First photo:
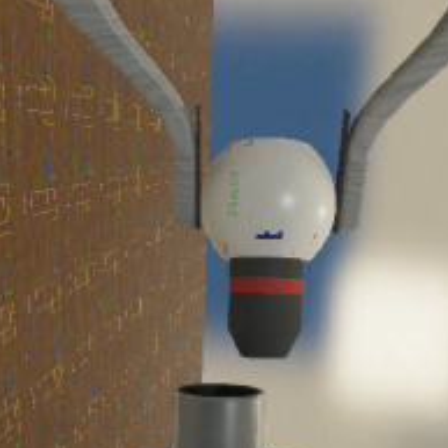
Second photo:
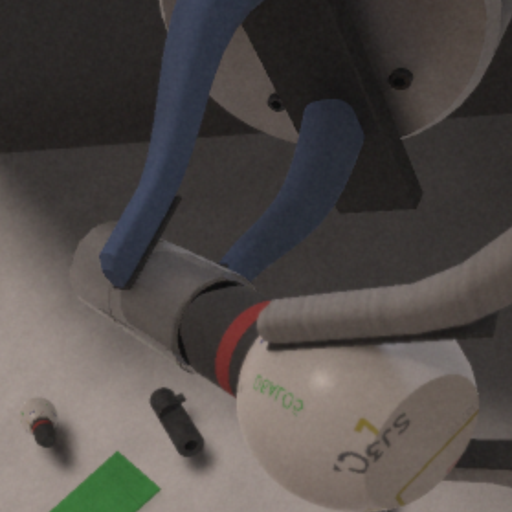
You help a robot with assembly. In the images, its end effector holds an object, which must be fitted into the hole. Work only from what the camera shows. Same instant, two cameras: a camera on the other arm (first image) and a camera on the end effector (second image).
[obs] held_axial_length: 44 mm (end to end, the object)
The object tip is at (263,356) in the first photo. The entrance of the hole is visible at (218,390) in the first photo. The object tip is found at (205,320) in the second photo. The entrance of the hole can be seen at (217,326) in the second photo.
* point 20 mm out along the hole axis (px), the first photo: (221,292)
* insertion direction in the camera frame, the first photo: [-0.03, 1.00, -0.03]
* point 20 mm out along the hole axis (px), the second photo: (293,369)
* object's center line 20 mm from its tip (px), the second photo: (287,367)
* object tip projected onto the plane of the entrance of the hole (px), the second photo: (181,307)
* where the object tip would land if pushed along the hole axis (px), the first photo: (262,389)
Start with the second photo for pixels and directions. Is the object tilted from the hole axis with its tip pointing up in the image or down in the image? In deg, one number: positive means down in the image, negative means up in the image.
0
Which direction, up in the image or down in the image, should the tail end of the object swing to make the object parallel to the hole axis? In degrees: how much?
0 deg
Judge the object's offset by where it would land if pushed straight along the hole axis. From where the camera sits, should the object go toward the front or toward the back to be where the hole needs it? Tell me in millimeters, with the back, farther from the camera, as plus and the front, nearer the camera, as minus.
+9.6 mm
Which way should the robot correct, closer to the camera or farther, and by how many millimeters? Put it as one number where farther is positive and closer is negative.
+9.6 mm
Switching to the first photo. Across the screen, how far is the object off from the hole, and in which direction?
9.1 mm to the right
